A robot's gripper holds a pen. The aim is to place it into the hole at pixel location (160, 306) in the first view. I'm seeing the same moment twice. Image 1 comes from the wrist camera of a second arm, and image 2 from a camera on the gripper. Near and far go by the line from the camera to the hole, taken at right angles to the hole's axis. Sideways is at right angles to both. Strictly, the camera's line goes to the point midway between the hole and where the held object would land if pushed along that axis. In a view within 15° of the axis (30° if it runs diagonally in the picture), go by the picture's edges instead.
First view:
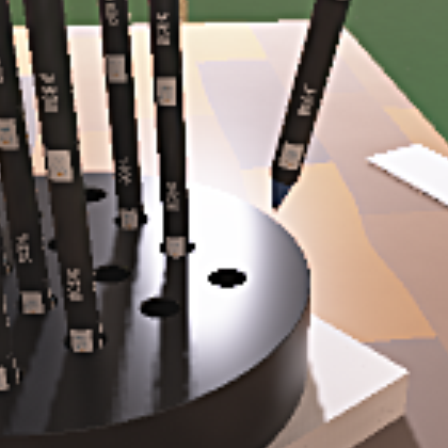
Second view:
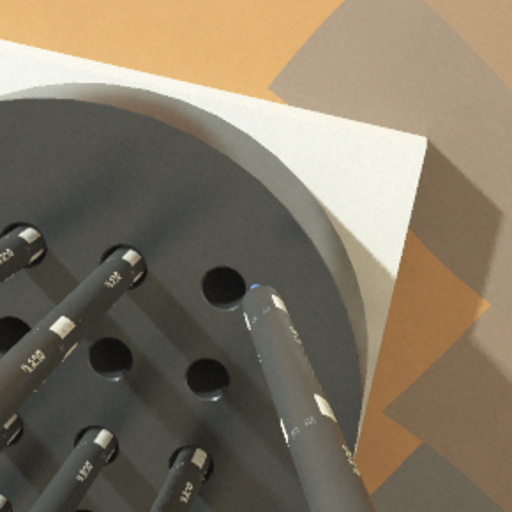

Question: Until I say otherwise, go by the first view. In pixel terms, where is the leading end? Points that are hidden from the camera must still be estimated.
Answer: [274, 212]
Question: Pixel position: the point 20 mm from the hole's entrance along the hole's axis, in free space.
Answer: [156, 247]
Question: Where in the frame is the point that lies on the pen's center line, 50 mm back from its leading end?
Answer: [315, 63]
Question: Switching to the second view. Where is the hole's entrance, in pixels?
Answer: [207, 379]
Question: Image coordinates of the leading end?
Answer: [254, 285]
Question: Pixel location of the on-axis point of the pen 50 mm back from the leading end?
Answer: [287, 369]
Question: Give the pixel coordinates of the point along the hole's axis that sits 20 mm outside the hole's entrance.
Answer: [190, 411]
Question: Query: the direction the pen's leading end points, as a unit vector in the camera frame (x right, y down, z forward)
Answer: [-0.27, -0.31, 0.91]
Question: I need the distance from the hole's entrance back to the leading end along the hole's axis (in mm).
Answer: 23.0 mm
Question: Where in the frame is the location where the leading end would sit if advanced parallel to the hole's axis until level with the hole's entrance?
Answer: [268, 257]
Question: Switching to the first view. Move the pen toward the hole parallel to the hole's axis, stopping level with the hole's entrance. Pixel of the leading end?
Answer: [273, 278]
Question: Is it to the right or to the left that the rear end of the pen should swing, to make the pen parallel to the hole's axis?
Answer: left
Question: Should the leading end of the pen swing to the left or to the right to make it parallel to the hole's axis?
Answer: right
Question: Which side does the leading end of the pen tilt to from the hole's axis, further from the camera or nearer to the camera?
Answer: further
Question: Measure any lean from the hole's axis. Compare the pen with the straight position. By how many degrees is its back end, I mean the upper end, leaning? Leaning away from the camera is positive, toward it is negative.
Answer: -11°
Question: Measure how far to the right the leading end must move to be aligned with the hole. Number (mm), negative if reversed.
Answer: -34.0
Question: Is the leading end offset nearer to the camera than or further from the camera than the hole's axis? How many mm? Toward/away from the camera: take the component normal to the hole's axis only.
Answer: further, 14.8 mm
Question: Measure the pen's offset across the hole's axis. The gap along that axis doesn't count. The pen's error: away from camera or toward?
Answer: Away from the camera.
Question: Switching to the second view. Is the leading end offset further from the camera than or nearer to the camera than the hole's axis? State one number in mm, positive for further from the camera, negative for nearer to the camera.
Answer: -37.1
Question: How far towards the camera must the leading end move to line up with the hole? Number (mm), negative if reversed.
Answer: -37.1
